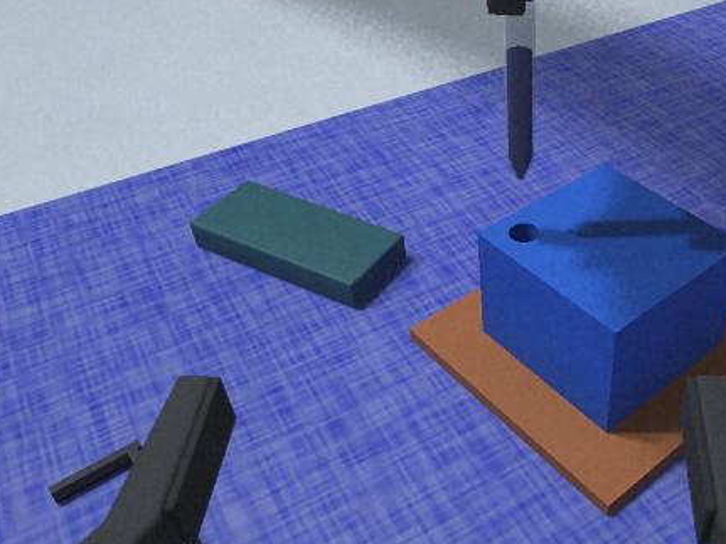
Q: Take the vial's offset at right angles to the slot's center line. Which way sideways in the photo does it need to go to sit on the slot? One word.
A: right
